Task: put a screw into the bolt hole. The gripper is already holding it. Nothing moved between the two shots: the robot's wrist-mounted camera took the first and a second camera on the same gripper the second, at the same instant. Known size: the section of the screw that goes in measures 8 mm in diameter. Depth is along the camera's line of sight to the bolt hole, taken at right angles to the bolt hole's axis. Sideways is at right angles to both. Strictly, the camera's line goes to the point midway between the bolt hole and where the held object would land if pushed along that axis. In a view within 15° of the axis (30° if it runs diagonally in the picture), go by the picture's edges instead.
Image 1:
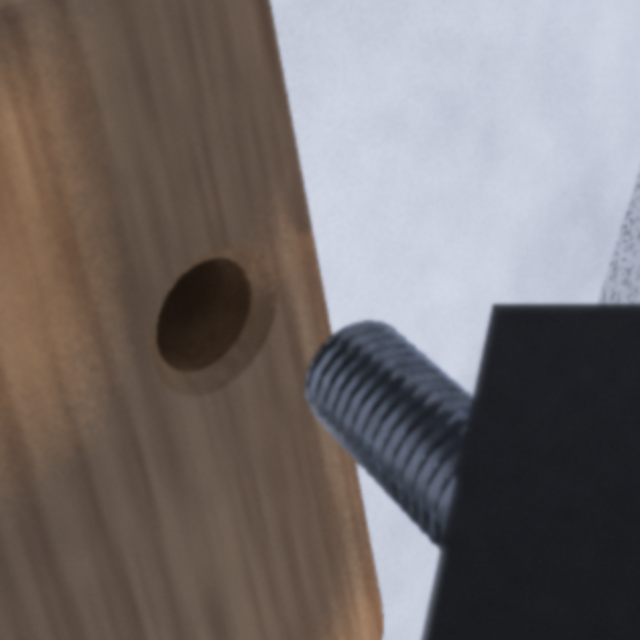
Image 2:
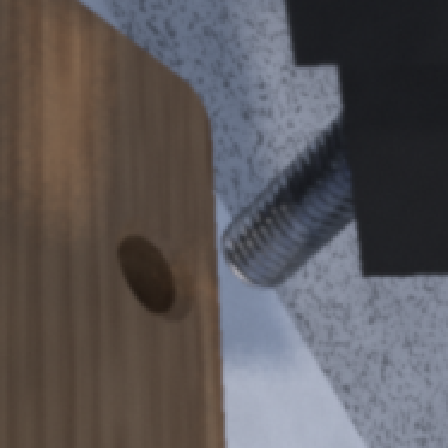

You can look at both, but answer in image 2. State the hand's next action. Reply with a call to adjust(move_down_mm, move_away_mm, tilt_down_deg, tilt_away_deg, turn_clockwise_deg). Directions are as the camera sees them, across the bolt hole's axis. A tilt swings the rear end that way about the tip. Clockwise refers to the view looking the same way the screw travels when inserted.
adjust(-3.0, -0.5, 13, 13, 0)
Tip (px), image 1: (353, 369)
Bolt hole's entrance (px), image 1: (217, 319)
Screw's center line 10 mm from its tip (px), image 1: (425, 438)
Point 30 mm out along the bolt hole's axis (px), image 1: (546, 461)
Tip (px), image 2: (253, 257)
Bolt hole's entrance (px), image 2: (156, 269)
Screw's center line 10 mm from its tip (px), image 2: (306, 206)
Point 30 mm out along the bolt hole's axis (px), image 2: (388, 157)
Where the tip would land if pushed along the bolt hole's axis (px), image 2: (172, 295)
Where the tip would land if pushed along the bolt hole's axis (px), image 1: (247, 324)
